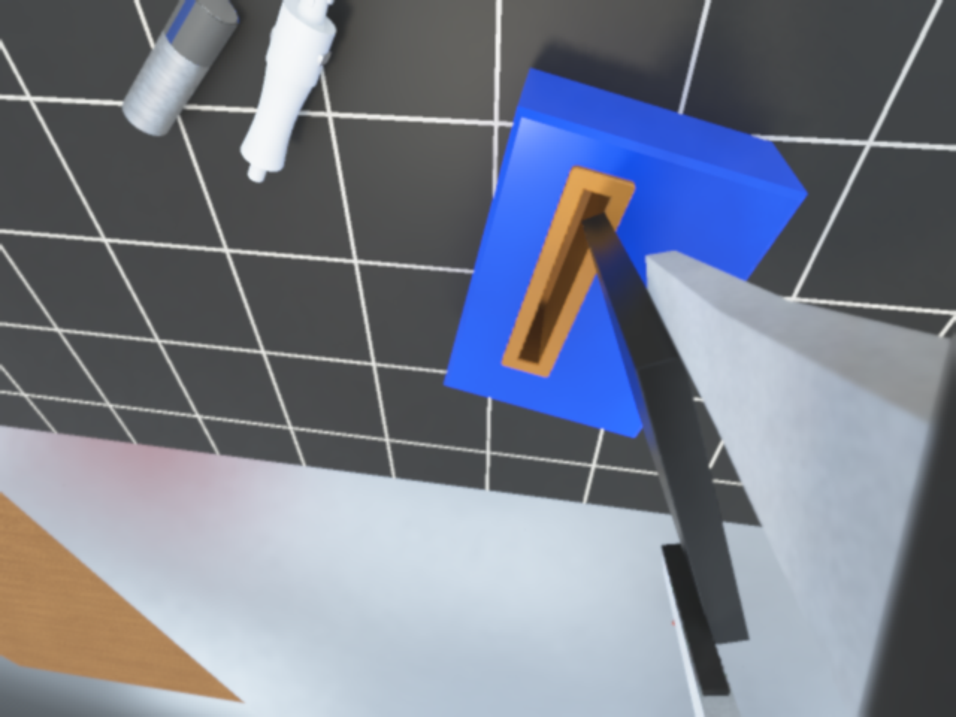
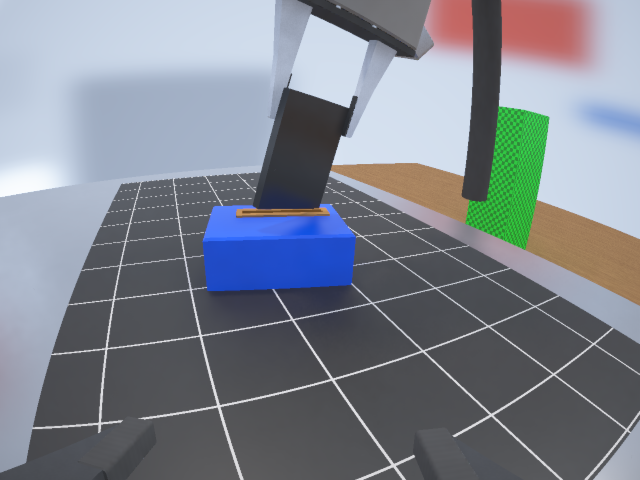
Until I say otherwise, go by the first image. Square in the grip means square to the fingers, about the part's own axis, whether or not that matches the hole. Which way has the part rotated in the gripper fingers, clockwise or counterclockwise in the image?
Counterclockwise

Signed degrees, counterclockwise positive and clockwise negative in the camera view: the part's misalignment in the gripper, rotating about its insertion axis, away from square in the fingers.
10°

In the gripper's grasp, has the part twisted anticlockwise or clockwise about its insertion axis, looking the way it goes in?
Anticlockwise

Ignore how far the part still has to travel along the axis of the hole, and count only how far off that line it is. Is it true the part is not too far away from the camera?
No

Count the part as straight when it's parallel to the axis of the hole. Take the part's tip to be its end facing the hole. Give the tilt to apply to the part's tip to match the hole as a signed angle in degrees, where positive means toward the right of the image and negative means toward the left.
+6°

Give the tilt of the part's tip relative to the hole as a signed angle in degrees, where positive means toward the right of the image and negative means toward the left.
-6°

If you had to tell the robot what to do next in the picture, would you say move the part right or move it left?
I'd say move it left.

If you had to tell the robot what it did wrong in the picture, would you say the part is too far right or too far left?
I'd say it's too far right.

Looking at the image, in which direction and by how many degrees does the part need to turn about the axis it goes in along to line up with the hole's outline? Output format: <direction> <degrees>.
clockwise 36

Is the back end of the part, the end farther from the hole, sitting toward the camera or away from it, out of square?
Toward the camera

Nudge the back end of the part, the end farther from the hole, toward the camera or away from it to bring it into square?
Away from it

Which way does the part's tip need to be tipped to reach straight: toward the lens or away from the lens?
Toward the lens, by 13°.
